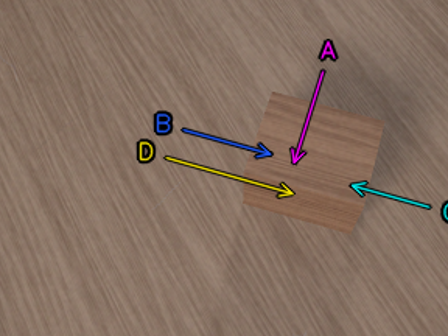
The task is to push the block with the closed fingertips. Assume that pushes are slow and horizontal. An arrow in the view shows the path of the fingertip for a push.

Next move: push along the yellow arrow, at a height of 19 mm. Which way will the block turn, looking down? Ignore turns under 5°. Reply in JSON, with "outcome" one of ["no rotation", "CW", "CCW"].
{"outcome": "CCW"}
